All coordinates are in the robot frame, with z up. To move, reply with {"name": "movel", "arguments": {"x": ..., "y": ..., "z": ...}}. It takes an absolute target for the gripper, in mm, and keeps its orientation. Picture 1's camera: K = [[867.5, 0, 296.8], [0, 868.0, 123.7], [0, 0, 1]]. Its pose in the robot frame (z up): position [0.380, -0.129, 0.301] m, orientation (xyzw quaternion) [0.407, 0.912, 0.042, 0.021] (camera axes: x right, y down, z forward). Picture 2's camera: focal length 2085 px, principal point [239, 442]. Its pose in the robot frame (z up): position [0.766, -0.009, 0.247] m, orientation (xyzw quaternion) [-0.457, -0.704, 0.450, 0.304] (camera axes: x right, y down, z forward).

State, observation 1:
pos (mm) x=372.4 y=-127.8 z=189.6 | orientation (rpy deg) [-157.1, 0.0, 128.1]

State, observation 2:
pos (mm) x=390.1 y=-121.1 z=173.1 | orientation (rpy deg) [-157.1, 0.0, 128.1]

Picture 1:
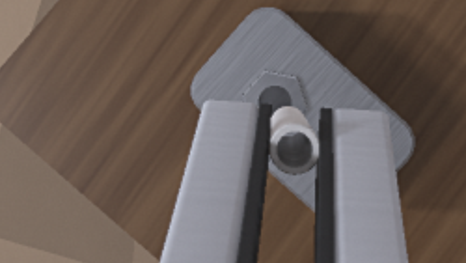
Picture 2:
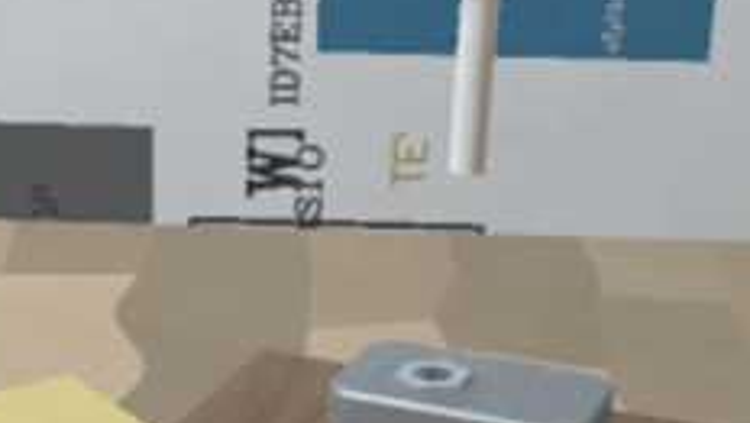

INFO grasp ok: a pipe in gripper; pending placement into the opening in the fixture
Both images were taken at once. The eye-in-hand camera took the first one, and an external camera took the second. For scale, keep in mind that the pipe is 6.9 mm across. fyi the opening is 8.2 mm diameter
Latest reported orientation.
[-157.1, 0.0, 128.1]
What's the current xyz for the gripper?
x=390.1 y=-121.1 z=173.1
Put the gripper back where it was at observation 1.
{"name": "movel", "arguments": {"x": 372.4, "y": -127.8, "z": 189.6}}
